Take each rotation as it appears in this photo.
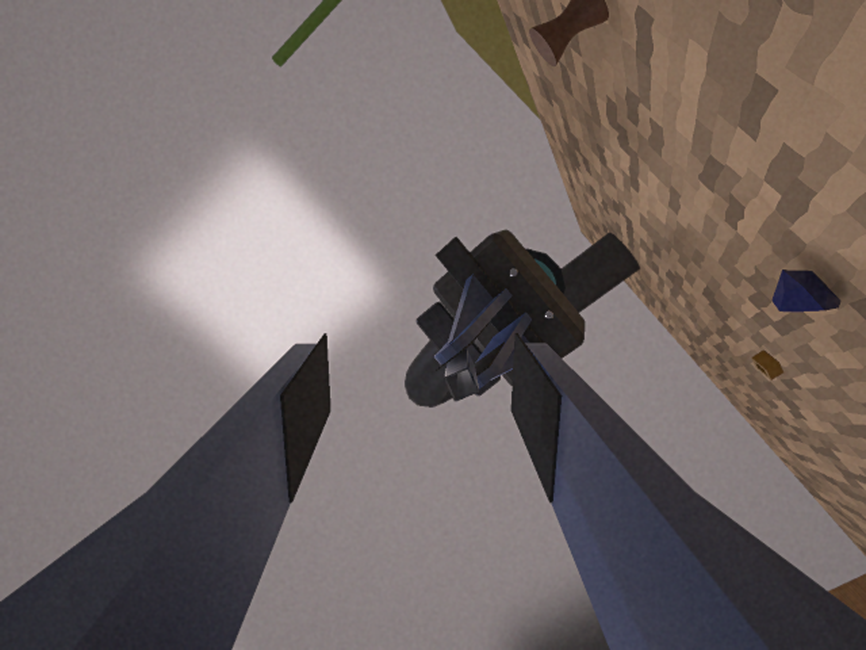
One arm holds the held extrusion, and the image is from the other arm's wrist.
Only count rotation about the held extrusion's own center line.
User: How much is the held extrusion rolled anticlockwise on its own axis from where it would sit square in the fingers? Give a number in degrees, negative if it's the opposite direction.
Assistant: -15
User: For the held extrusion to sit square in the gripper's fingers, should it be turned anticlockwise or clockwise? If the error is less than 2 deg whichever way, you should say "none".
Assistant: anticlockwise
